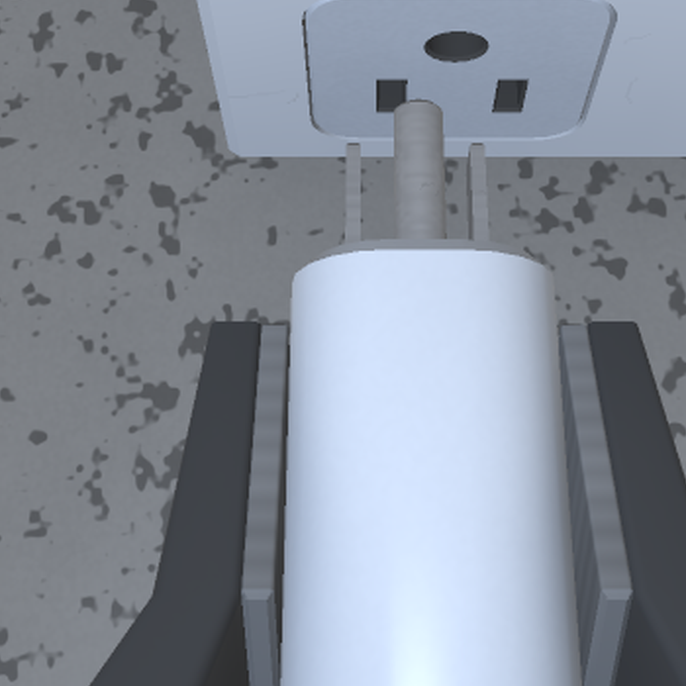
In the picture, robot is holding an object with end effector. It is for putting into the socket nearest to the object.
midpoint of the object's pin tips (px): [416, 133]
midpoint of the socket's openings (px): [453, 74]
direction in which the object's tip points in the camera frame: [0.00, -0.87, 0.50]
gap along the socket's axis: 6.7 mm
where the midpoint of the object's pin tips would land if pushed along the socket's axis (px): [414, 74]
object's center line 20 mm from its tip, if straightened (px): [419, 326]

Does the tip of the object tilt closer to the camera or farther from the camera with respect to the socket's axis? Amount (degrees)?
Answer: 0°

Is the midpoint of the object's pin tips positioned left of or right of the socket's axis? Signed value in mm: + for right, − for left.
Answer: -4.0

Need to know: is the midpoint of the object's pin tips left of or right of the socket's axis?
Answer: left
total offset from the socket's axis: 4.0 mm
